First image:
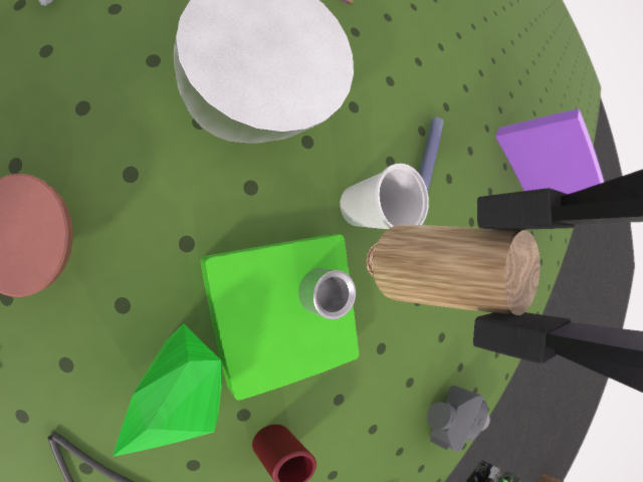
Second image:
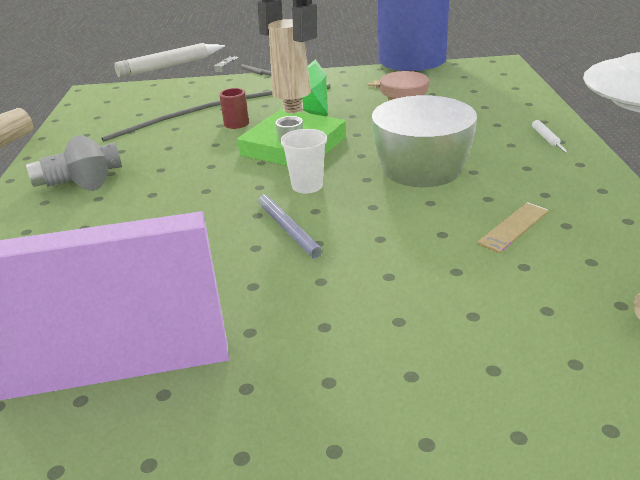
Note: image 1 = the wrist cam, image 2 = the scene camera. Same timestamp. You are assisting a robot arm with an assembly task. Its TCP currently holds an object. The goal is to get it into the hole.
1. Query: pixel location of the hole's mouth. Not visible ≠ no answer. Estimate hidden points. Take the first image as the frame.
(335, 295)
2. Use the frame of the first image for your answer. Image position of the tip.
(379, 260)
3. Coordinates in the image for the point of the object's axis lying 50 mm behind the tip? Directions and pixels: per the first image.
(475, 269)
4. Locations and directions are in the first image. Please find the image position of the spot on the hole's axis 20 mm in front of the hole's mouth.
(361, 301)
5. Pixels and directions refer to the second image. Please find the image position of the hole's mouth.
(289, 121)
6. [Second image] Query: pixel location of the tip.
(293, 110)
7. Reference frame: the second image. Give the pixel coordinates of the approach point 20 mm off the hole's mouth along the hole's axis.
(287, 98)
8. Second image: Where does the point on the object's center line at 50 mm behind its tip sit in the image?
(287, 47)
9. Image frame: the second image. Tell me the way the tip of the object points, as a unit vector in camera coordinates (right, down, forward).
[0.07, 0.84, 0.55]
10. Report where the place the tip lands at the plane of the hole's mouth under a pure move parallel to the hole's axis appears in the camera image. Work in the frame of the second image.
(295, 130)
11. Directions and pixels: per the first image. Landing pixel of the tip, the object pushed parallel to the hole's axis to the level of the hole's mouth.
(355, 258)
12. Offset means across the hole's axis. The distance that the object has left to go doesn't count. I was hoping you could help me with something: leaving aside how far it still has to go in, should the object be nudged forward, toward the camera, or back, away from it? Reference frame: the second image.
back
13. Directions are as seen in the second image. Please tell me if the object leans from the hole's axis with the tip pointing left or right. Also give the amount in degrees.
right, 1 degree
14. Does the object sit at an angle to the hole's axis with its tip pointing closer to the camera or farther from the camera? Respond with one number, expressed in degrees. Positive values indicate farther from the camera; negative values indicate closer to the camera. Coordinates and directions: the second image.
-1
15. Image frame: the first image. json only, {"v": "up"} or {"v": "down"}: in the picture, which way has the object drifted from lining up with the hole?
{"v": "up"}
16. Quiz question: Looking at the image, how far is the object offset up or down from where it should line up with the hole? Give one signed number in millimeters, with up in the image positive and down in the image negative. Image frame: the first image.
+18 mm
